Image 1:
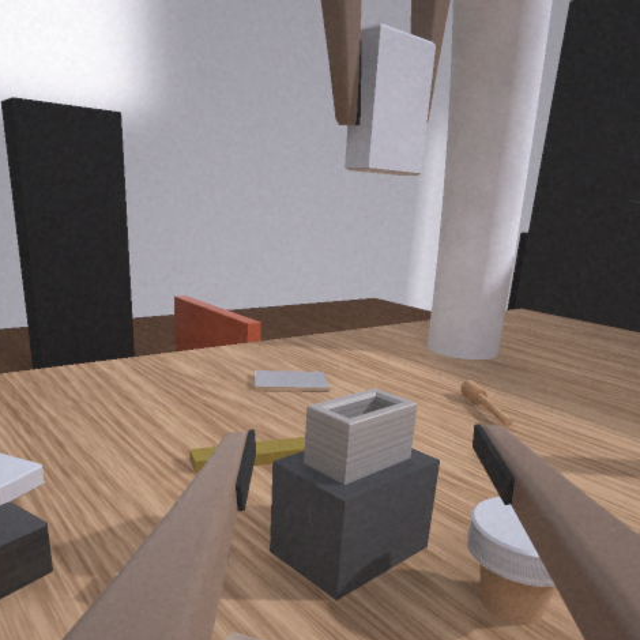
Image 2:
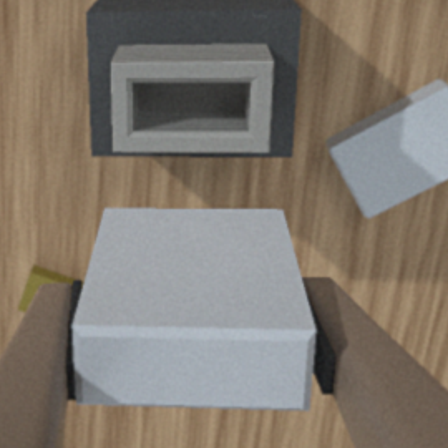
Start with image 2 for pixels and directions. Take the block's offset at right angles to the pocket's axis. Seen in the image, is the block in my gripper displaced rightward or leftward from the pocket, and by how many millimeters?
Rightward, 1 mm
